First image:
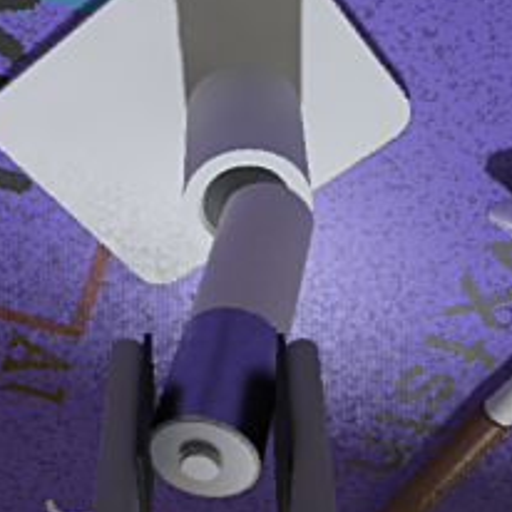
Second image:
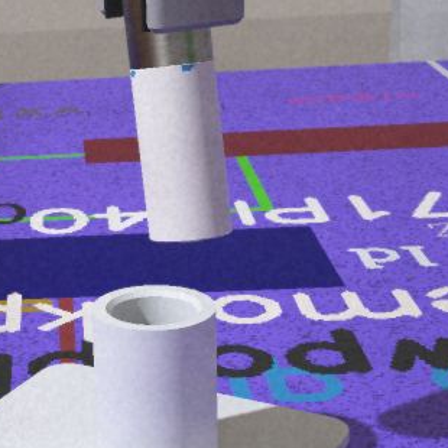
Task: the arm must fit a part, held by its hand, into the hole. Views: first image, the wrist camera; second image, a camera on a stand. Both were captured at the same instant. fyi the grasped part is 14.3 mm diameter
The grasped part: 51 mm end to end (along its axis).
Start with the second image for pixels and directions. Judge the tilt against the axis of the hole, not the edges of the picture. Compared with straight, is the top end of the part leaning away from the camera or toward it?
Away
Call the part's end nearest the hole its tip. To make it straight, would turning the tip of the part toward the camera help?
No
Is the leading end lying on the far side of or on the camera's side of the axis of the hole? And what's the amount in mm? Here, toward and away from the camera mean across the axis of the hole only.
0 mm
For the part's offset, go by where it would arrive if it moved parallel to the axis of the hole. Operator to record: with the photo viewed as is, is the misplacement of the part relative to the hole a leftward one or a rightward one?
Rightward
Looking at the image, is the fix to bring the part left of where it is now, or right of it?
The fix is to bring it left.
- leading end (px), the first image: (268, 220)
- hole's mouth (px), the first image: (247, 206)
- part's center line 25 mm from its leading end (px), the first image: (239, 324)
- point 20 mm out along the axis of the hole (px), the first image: (250, 279)
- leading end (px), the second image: (191, 236)
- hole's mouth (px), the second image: (153, 306)
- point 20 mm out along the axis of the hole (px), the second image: (150, 199)
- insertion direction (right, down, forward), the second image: [0.07, 0.95, 0.30]
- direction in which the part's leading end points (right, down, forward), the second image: [0.13, 0.98, 0.12]
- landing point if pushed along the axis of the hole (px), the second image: (192, 306)
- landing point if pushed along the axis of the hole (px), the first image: (265, 175)
